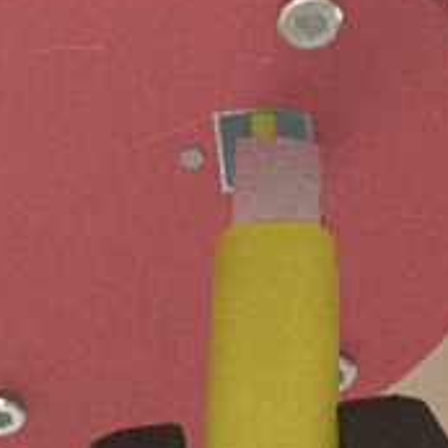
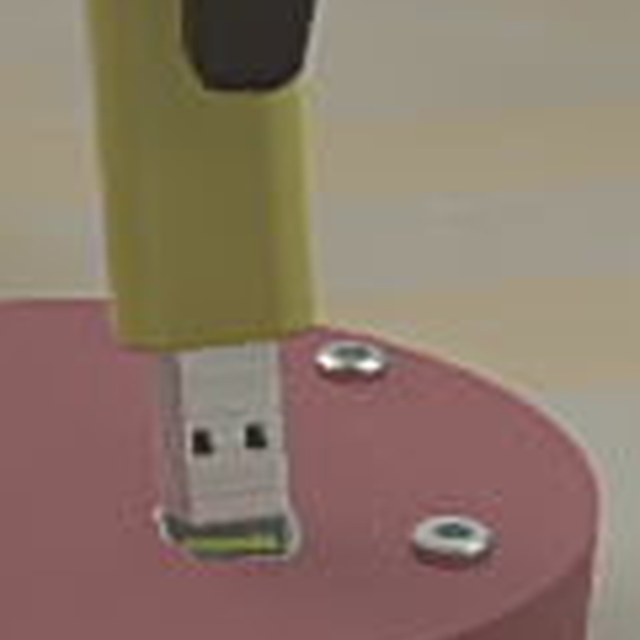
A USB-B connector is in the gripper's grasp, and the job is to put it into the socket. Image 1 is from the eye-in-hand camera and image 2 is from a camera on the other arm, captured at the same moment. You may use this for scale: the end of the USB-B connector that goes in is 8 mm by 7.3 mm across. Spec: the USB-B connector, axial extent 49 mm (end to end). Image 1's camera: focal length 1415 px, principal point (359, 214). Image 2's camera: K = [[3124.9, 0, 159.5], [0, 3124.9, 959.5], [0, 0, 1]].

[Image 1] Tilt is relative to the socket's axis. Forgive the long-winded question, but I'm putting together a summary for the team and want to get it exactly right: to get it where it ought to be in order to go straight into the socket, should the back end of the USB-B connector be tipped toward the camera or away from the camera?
Toward

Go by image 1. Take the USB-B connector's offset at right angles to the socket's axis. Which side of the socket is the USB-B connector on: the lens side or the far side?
the far side

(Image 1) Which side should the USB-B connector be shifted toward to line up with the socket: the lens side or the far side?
the lens side

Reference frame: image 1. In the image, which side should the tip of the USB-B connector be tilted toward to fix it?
Left

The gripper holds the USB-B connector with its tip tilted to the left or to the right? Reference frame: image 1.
The tip is tilted to the right.

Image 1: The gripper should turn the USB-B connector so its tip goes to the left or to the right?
So the tip goes to the left.

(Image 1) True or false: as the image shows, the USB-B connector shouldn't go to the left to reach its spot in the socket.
False

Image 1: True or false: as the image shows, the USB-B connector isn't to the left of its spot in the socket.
True
